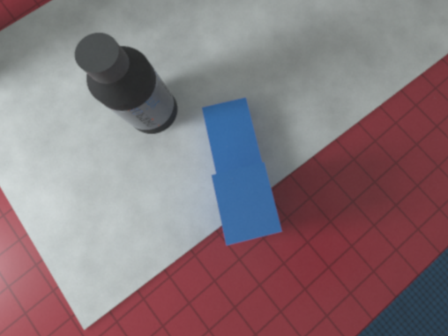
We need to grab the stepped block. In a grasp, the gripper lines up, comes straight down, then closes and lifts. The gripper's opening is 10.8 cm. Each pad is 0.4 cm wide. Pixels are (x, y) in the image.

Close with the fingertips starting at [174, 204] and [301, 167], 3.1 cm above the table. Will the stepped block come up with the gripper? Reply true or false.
true
